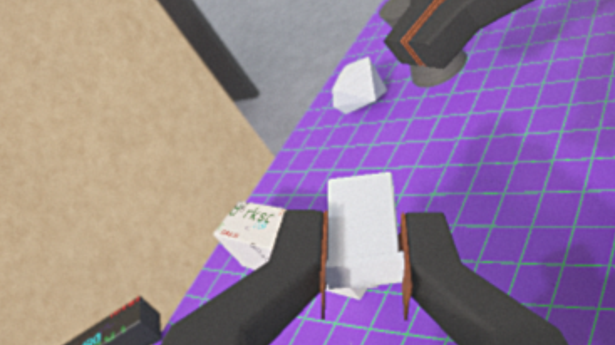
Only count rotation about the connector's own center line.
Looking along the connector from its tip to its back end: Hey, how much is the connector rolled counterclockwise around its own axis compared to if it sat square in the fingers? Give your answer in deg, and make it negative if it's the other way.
-9.6
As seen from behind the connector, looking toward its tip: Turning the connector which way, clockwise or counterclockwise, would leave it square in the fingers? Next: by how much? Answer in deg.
Clockwise, 9.6 deg
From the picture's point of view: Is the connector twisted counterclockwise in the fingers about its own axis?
Yes
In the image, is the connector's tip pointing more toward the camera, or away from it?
Away
